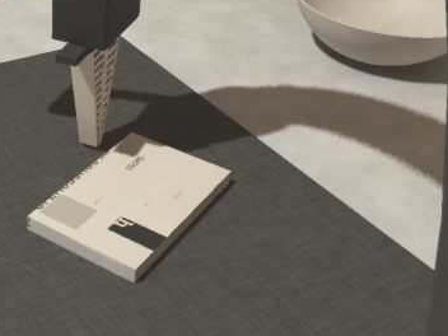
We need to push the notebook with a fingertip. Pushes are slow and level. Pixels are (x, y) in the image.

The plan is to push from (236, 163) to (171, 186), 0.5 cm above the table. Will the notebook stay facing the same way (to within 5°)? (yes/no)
yes
